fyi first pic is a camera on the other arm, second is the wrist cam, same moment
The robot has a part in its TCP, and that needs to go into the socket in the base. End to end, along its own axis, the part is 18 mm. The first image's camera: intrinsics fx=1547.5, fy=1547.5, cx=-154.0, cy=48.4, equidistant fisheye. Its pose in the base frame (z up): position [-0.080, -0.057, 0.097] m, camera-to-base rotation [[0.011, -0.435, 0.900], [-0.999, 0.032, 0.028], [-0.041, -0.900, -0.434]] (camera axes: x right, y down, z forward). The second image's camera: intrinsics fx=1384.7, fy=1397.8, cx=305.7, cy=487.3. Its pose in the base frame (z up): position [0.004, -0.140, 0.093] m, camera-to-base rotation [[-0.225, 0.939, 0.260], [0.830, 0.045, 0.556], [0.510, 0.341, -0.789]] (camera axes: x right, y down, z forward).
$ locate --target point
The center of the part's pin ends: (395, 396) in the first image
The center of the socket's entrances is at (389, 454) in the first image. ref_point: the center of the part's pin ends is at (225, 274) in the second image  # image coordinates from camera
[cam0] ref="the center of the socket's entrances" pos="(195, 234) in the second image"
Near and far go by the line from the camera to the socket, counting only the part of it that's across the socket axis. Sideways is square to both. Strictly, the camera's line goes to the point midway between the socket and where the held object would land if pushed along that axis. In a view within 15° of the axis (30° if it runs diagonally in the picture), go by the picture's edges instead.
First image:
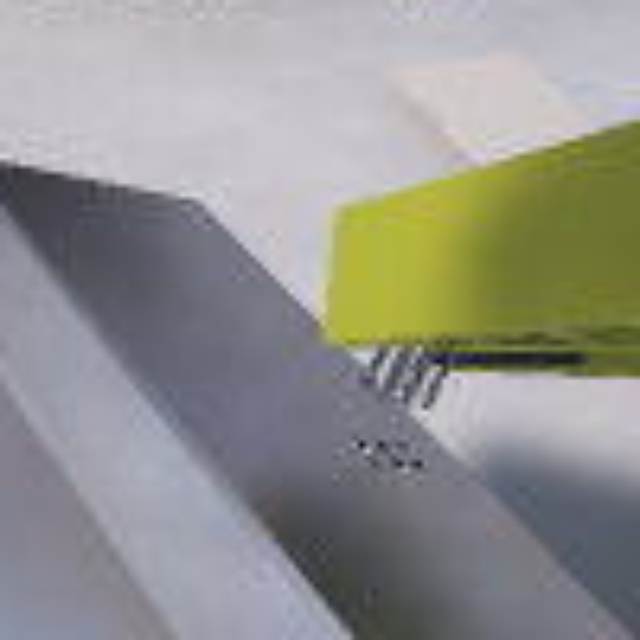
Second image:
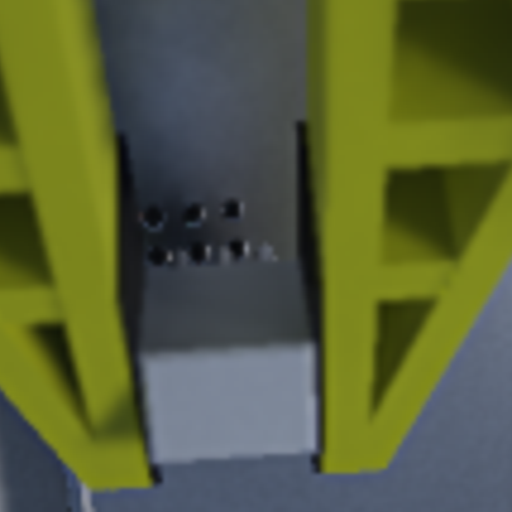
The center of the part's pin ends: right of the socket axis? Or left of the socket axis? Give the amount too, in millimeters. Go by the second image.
Right, 1.3 mm
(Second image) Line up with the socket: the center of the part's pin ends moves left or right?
Left
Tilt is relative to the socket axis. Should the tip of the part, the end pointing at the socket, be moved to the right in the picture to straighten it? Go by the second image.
No
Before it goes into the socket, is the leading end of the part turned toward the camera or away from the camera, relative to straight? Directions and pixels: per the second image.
toward
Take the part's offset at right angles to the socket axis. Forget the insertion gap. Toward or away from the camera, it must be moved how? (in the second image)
Toward the camera
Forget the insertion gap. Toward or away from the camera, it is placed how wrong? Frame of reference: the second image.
Too far away from the camera
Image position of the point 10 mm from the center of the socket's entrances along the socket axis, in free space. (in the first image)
(446, 354)
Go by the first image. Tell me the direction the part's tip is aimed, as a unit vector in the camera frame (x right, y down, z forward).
[-0.37, 0.91, 0.18]
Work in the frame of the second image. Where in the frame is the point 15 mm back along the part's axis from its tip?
(229, 382)
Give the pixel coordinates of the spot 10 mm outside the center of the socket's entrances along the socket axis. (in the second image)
(204, 278)
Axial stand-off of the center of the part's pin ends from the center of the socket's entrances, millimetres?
4.8 mm
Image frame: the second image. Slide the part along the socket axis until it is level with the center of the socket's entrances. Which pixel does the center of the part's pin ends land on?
(219, 253)
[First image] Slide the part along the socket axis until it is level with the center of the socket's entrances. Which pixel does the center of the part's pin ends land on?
(368, 444)
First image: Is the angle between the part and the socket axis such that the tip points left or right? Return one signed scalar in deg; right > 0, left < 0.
1.9
